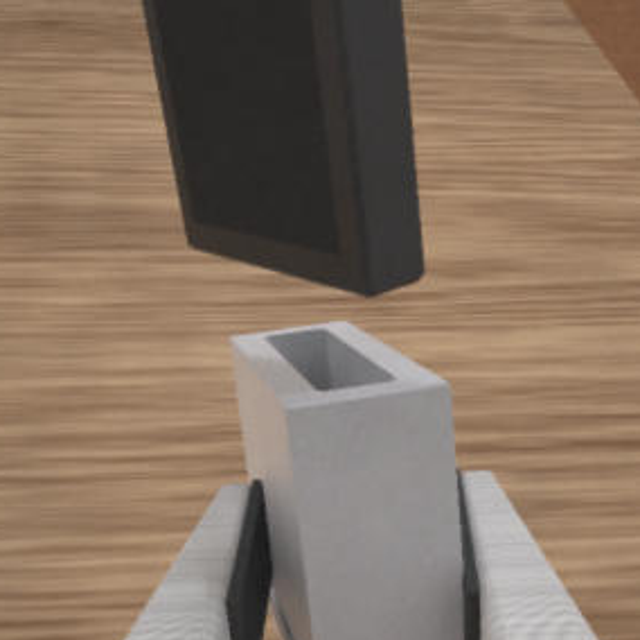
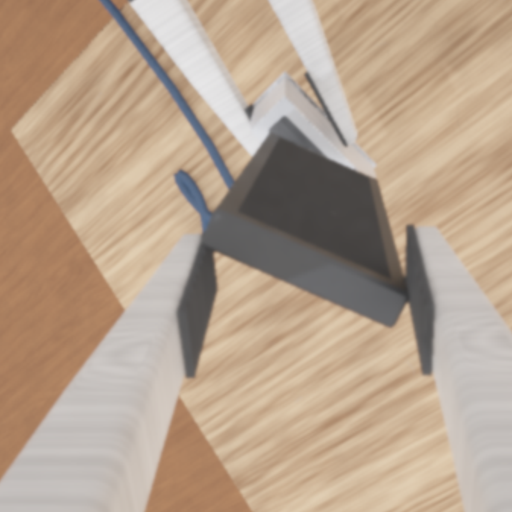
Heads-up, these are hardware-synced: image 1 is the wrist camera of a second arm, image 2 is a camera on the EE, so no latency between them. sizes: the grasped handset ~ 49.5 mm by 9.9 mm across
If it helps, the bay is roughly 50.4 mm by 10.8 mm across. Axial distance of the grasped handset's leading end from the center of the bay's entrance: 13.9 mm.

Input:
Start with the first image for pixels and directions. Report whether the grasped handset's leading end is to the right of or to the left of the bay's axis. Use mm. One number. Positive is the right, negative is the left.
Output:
-2.4

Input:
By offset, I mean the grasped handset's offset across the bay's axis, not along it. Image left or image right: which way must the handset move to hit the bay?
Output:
Image right

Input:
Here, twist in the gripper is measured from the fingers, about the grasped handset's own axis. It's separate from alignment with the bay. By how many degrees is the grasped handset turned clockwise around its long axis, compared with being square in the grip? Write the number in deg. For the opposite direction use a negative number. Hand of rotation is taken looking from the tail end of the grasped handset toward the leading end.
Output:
26

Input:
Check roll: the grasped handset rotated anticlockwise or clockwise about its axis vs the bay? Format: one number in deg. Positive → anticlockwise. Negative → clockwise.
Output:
22

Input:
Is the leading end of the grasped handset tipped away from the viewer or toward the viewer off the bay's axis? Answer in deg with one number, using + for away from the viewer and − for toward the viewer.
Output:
9

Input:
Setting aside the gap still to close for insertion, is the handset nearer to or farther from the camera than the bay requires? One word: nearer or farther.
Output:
nearer

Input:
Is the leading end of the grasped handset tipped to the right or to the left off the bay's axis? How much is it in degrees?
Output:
2° right

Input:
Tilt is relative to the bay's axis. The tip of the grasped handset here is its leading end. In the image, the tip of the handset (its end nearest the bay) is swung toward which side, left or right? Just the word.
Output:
right
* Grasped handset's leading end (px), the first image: (294, 263)
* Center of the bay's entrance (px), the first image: (321, 355)
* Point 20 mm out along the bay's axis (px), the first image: (306, 216)
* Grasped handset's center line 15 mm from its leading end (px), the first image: (279, 155)
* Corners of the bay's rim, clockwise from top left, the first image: (262, 336), (324, 327), (399, 380), (318, 392)
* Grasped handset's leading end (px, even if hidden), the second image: (319, 166)
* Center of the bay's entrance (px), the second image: (316, 163)
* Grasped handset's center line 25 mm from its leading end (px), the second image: (317, 177)
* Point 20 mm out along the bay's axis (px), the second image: (318, 178)
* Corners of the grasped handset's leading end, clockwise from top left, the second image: (270, 133), (376, 180), (367, 198), (262, 151)
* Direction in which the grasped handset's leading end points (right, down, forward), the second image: [0.10, -0.30, 0.95]
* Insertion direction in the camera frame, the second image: [0.03, -0.43, 0.90]
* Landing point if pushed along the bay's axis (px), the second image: (318, 156)
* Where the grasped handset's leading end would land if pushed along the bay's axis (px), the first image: (305, 359)

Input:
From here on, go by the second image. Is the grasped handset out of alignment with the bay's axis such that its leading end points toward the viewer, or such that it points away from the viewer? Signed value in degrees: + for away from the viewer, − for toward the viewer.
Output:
8

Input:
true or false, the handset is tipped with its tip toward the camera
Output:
false

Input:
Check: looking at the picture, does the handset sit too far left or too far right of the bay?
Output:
Too far right

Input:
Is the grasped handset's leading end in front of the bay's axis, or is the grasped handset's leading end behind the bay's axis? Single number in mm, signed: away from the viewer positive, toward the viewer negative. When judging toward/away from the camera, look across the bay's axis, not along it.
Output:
-3.2
